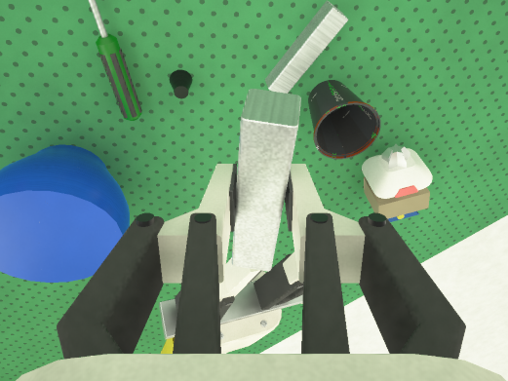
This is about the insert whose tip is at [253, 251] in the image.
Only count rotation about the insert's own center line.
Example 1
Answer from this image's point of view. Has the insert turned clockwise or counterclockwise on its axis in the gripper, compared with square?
Clockwise
